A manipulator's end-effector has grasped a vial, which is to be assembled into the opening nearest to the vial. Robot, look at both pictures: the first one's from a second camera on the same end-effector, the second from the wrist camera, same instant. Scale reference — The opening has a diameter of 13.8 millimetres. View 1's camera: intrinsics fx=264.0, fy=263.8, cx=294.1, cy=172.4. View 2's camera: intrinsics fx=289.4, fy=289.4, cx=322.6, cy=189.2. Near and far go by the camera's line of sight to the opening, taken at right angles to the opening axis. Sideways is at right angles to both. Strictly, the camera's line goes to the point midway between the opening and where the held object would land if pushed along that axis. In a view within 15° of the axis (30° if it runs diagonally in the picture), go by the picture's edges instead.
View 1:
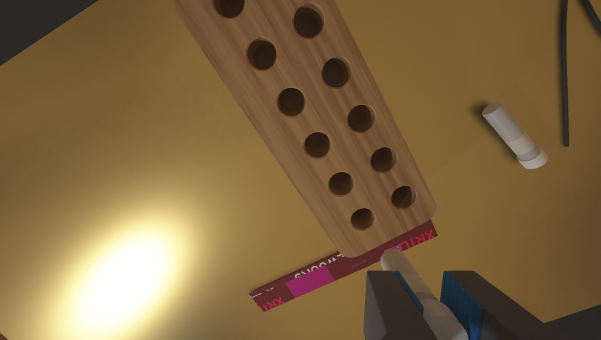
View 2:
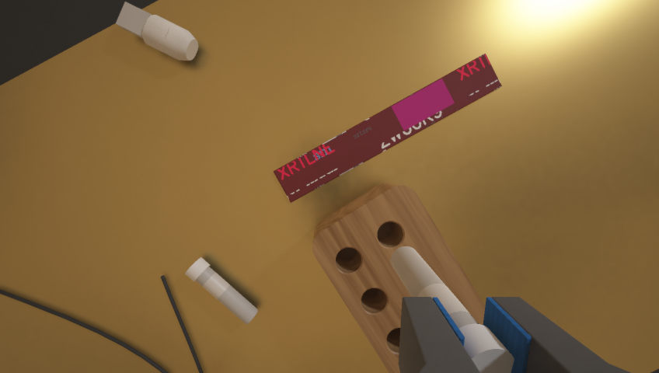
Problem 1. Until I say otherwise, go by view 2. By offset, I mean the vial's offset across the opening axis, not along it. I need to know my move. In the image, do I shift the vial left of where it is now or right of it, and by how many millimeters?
Right of it, 3.6 mm
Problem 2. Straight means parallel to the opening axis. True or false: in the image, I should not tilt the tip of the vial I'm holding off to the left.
True
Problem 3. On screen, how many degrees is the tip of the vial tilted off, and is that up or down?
14°, up
